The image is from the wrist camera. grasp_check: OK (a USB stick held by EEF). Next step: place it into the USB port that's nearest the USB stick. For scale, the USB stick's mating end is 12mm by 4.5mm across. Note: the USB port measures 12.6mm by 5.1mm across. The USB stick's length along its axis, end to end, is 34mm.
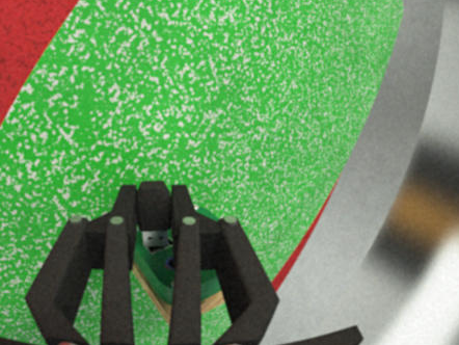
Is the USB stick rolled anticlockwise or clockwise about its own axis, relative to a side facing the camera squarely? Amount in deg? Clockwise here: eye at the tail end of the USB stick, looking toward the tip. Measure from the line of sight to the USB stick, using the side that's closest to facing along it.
3 deg clockwise

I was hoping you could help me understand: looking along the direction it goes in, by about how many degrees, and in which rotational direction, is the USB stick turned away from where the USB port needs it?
27° clockwise

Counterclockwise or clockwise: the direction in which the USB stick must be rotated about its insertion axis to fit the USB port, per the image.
counterclockwise

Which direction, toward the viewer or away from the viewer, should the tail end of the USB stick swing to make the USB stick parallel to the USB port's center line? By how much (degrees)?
1 deg away

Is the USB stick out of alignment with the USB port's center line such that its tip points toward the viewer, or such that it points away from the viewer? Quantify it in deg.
1 deg away

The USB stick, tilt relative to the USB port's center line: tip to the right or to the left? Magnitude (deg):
0 deg

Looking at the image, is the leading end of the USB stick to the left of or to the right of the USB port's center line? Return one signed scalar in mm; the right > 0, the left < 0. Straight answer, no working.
-2.1

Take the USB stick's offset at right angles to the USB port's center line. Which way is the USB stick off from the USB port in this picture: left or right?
left

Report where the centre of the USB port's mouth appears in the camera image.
x=160, y=245

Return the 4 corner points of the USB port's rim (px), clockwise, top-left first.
x=146, y=246, x=169, y=238, x=174, y=243, x=151, y=253

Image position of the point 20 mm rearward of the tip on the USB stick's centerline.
x=154, y=211

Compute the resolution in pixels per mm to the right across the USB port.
2.0

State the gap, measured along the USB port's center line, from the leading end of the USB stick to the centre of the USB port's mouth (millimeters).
2.4

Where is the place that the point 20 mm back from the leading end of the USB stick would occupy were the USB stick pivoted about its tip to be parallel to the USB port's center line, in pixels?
x=153, y=211

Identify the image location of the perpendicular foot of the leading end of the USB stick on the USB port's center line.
x=160, y=241

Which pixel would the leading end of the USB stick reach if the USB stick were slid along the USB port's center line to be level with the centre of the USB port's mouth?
x=156, y=247
